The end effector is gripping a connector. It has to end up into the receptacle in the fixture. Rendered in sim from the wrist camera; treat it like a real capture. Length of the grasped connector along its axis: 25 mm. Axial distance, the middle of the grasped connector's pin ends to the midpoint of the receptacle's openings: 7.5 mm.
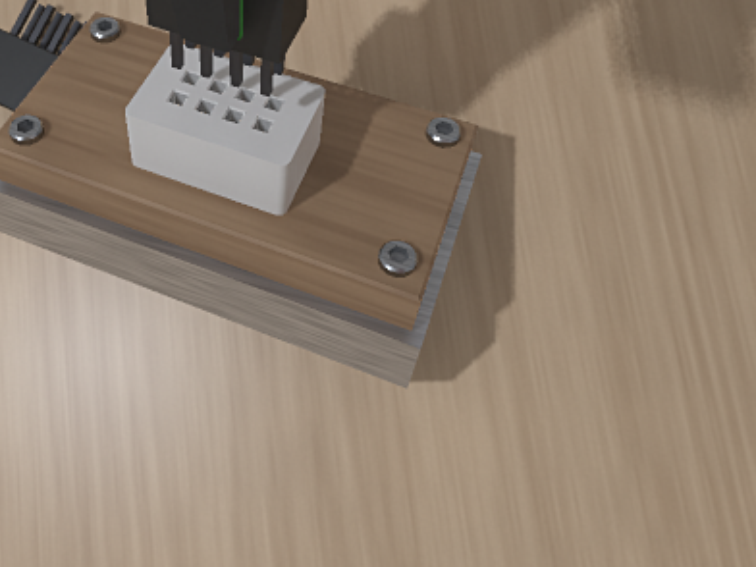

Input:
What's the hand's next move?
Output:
It's lined up and straight, so slide it straight in.
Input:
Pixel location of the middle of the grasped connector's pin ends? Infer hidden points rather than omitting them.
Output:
(228, 68)
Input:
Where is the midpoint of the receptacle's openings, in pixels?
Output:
(226, 100)
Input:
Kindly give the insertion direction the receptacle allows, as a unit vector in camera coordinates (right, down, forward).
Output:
[0.00, 0.66, 0.75]
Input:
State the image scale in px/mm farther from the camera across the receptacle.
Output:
4.4
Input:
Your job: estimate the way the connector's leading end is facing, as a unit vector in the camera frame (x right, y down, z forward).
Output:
[0.00, 0.66, 0.75]
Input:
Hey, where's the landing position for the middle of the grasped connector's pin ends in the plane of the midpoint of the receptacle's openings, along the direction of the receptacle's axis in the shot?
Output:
(228, 100)
